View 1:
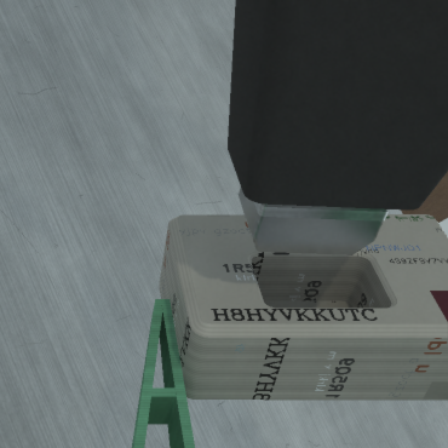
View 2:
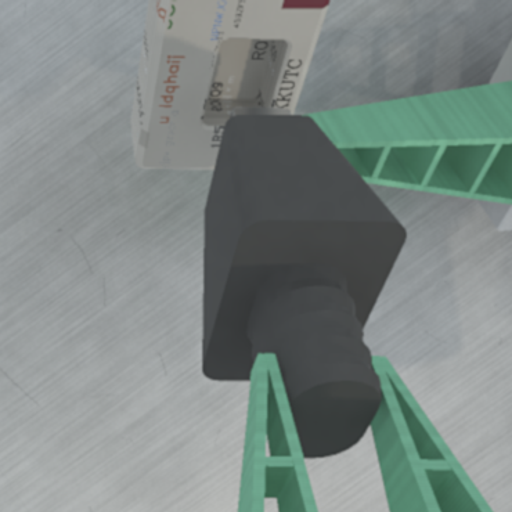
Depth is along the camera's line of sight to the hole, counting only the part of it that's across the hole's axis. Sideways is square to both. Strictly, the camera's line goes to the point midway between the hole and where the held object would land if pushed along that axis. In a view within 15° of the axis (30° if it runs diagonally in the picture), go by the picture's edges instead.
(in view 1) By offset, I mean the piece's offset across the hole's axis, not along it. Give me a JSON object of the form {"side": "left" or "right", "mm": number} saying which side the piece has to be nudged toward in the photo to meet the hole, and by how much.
{"side": "right", "mm": 5}
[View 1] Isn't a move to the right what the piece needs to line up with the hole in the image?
Yes
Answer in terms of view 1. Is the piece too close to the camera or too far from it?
Too close
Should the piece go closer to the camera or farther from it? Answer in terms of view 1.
Farther
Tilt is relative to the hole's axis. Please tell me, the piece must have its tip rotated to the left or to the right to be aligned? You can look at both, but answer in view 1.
To the right.
